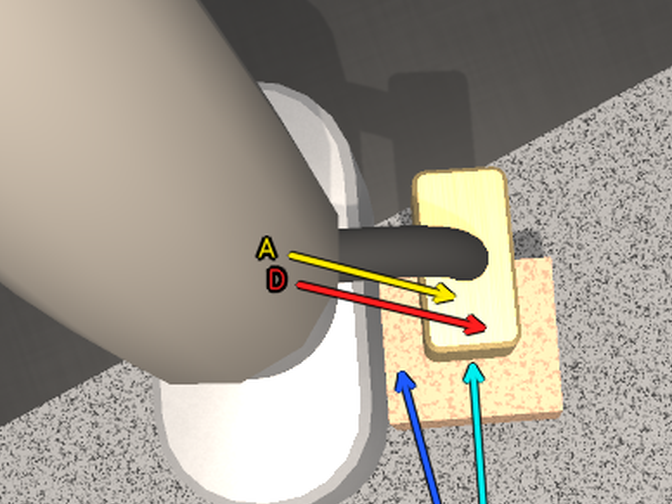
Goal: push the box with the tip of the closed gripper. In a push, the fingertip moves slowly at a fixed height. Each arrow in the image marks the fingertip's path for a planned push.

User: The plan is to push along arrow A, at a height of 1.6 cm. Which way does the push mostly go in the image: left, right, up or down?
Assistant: right

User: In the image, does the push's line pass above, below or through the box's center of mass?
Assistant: Above it

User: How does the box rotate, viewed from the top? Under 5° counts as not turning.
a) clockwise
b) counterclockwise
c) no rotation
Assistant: a
